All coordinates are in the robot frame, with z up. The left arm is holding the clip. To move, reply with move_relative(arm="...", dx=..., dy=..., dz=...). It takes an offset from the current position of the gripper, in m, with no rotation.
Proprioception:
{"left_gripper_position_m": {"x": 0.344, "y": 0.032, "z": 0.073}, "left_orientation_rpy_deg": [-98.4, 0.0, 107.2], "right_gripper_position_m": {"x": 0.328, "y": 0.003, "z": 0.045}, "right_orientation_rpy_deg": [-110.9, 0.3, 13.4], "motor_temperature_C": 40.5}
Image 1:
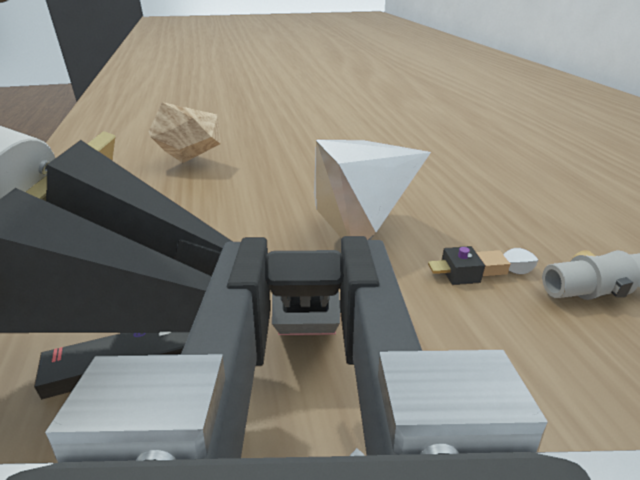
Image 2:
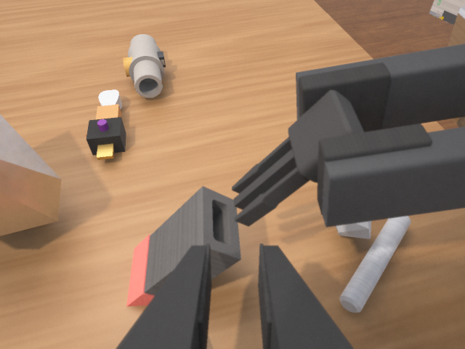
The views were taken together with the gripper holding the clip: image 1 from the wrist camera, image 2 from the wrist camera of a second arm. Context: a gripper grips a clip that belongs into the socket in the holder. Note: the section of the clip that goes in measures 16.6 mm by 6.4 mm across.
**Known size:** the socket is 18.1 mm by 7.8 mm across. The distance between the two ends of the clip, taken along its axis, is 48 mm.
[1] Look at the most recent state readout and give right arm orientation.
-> [-110.9, 0.3, 13.4]
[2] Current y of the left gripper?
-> 0.032 m
